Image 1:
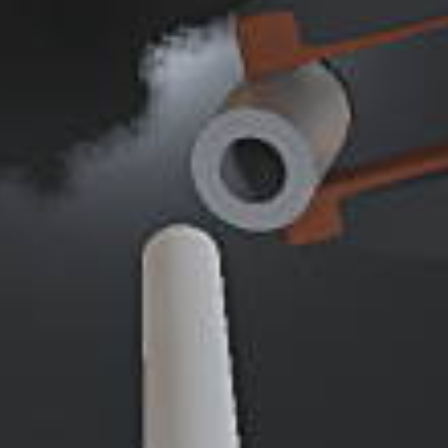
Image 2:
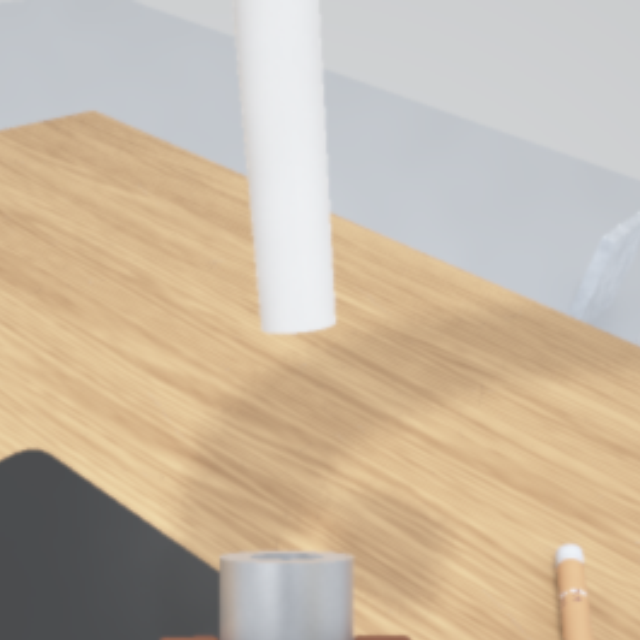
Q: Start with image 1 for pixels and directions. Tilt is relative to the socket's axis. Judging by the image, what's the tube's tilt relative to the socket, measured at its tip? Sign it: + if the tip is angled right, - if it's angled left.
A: -20°

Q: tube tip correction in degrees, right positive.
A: 20

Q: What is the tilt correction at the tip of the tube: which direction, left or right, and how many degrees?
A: Right, 20°

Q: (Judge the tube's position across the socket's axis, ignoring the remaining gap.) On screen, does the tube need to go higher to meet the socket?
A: No
